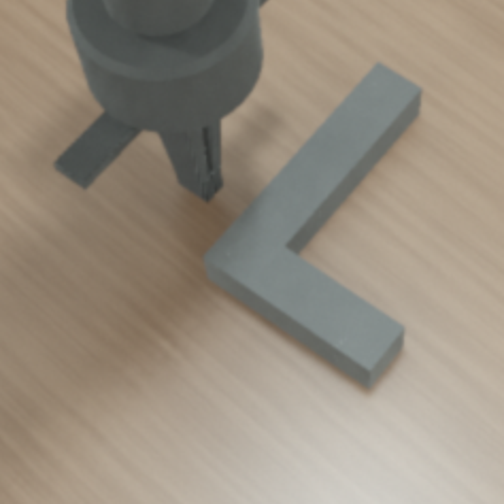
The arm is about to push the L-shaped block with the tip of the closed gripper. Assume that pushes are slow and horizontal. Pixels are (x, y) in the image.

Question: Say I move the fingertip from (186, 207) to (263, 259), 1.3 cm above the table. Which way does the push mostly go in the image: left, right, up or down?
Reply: right

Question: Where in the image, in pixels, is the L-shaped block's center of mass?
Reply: (319, 226)

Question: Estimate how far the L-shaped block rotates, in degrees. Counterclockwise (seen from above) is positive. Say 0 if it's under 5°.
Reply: 18
